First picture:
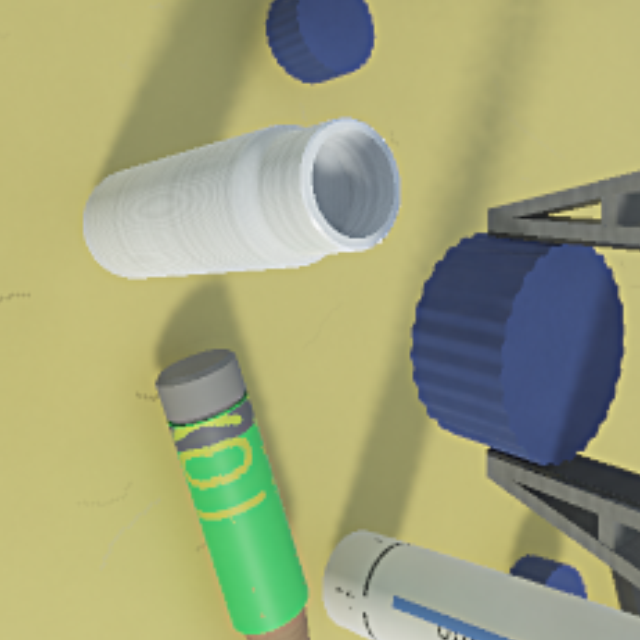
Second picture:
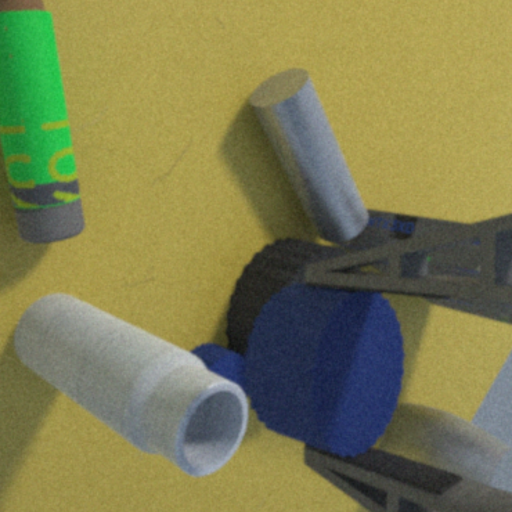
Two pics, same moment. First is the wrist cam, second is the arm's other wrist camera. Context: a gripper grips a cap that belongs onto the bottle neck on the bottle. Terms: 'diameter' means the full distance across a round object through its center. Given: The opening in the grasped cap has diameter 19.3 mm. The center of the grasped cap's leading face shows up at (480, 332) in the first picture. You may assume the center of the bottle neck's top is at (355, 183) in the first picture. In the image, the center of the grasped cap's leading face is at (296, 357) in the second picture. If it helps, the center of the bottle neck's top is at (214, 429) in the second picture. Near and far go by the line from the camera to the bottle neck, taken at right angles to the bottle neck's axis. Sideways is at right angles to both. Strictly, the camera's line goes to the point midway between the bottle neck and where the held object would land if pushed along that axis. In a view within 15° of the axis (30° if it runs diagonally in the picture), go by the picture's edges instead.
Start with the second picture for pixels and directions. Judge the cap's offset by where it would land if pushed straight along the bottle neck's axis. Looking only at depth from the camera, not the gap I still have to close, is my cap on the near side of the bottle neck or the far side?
It's on the near side.
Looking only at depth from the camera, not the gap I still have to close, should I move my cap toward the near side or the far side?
Toward the far side.
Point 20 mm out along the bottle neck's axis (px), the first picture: (465, 163)
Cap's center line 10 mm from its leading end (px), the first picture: (551, 347)
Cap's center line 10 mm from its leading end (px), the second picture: (349, 368)
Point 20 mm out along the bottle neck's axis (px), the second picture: (295, 478)
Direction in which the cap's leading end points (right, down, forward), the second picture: [-0.69, -0.01, 0.73]
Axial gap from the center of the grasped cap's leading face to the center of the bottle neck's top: 18.2 mm
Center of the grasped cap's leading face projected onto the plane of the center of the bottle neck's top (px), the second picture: (220, 326)
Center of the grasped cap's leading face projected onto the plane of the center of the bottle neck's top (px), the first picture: (376, 330)
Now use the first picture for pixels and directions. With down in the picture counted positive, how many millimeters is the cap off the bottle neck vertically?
20.3 mm
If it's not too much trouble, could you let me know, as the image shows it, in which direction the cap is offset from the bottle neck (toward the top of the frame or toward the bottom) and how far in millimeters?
Toward the bottom of the frame, 20.3 mm
